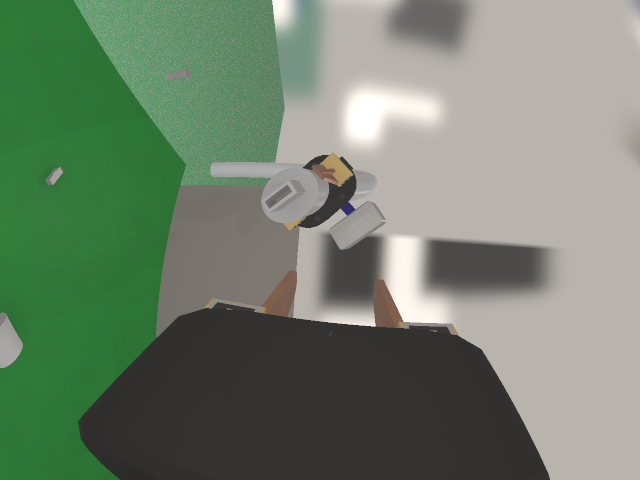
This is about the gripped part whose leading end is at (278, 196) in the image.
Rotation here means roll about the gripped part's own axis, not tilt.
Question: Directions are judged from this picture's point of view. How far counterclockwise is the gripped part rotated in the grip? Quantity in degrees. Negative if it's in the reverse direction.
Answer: -8
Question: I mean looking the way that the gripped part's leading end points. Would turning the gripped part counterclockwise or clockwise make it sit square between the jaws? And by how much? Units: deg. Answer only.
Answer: 8° clockwise
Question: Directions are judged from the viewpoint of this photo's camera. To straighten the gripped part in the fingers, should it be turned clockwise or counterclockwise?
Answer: Counterclockwise
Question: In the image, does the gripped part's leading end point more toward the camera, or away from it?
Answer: Toward
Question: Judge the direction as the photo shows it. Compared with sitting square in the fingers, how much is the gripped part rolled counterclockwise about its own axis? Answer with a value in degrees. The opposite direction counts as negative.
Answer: -8
